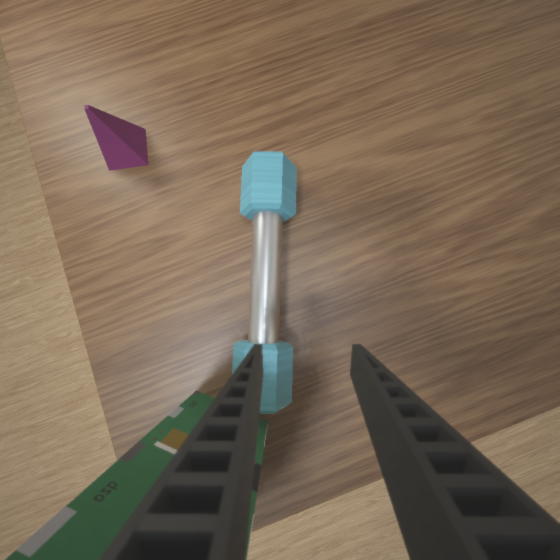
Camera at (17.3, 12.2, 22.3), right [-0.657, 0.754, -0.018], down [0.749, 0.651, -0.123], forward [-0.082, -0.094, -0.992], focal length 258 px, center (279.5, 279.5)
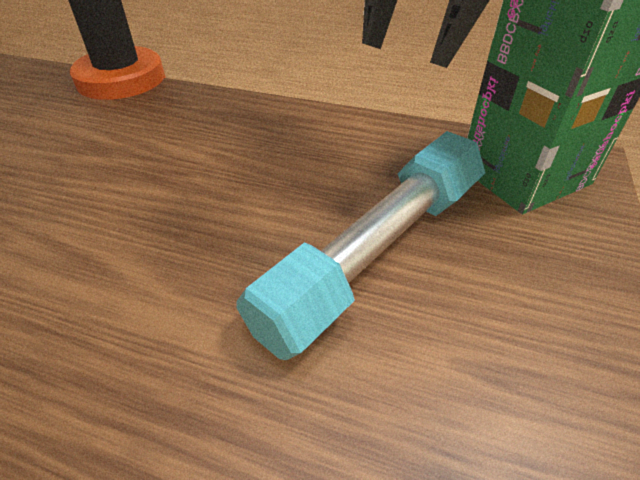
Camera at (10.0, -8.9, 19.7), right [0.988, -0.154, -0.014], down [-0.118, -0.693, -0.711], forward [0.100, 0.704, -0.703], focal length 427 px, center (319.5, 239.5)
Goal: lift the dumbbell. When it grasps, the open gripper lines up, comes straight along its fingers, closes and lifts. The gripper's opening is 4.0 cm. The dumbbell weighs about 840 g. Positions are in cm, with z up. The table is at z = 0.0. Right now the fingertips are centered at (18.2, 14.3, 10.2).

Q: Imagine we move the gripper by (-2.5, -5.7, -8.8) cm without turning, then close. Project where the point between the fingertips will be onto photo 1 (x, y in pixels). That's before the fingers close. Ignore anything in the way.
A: (263, 268)

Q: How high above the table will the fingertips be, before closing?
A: 1.4 cm

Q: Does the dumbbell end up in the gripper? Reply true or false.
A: true
